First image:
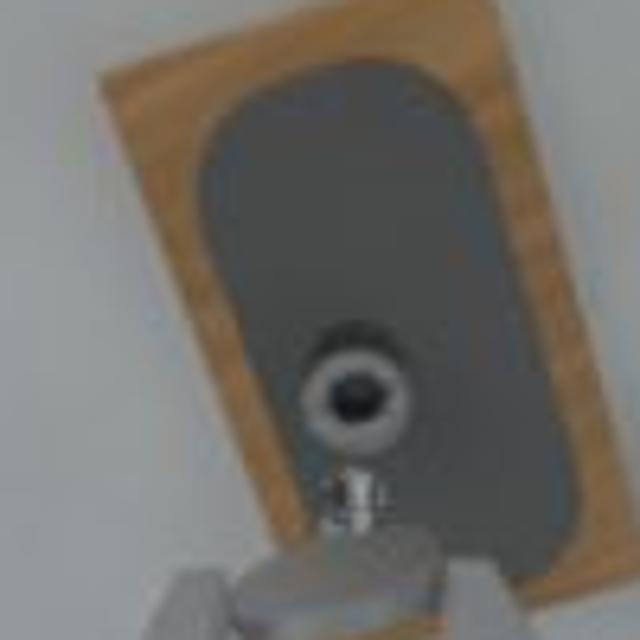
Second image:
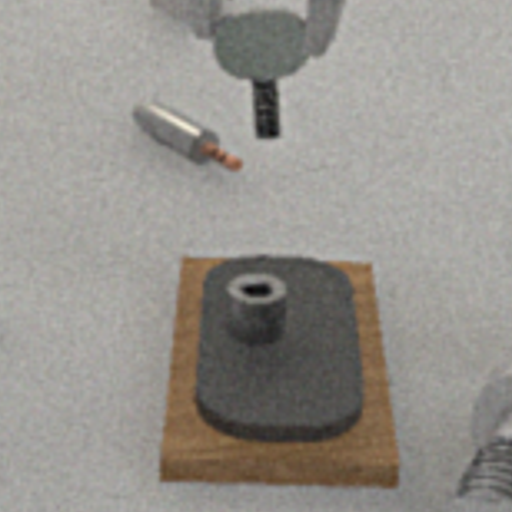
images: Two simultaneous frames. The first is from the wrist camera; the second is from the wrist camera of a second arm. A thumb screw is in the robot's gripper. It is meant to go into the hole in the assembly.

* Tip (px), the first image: (356, 494)
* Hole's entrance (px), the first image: (356, 402)
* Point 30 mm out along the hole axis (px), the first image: (357, 530)
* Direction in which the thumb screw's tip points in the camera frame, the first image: [0.05, -0.46, 0.89]
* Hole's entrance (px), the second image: (257, 288)
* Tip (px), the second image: (267, 135)
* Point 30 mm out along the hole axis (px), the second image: (262, 143)
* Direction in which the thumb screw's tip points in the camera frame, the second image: [0.06, 0.90, 0.43]
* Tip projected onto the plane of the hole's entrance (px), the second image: (262, 279)
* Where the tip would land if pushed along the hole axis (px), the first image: (355, 371)
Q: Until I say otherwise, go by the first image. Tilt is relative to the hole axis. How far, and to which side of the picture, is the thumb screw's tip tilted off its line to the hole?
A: 6° to the right
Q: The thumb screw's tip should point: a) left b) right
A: a
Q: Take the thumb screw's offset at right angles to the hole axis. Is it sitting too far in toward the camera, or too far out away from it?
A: Too far in toward the camera
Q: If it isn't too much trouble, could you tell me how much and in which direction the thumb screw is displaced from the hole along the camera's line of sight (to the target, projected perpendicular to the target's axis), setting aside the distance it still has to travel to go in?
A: 3.4 mm toward the camera
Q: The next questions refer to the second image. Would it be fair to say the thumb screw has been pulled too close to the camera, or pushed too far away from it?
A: pushed
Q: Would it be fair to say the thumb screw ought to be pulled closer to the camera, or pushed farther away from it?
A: pulled
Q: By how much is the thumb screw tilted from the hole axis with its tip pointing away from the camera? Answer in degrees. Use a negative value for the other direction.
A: -2
